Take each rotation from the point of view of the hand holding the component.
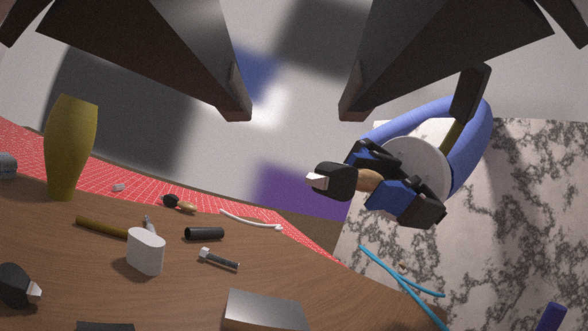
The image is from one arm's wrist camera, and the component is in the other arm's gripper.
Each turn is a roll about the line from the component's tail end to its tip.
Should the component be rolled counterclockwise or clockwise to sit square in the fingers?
Counterclockwise
